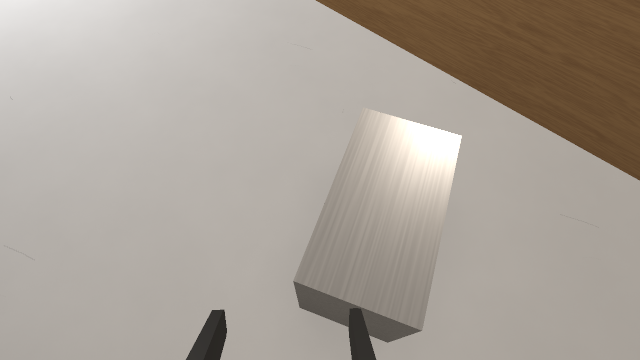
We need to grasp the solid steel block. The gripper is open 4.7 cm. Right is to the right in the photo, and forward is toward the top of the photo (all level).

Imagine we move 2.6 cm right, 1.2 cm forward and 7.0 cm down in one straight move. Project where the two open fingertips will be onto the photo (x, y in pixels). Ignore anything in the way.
[300, 313] and [381, 312]

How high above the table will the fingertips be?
1.6 cm

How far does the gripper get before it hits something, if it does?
About 1.6 cm

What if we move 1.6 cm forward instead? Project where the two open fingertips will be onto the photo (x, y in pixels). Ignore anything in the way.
[231, 277] and [347, 275]

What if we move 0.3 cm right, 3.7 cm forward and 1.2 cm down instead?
[249, 237] and [350, 236]
